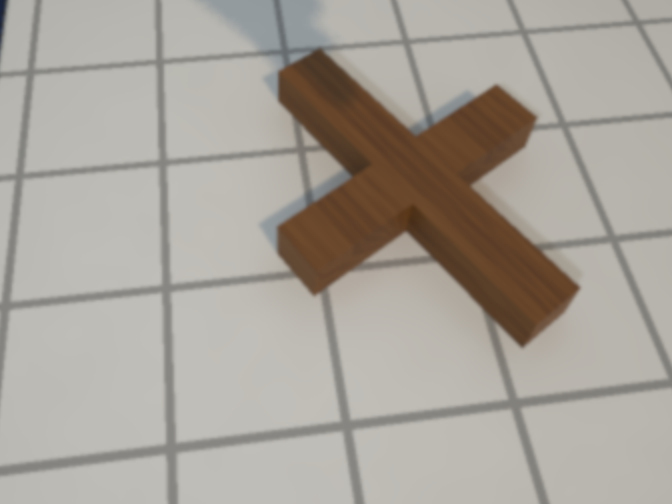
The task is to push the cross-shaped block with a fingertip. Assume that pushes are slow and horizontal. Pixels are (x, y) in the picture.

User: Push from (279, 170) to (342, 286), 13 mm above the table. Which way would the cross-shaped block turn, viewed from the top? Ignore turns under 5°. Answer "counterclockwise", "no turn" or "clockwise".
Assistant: counterclockwise

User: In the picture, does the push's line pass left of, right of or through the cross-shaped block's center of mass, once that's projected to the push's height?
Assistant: Left of it

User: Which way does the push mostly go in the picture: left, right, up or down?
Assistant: down
